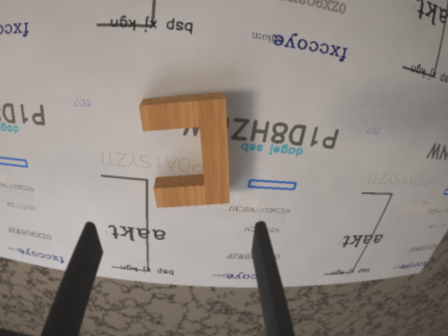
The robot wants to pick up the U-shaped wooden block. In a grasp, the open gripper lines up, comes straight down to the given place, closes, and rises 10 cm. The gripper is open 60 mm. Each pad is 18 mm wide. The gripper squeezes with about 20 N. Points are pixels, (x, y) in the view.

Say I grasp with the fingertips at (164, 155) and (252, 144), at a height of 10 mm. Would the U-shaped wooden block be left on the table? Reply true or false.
false
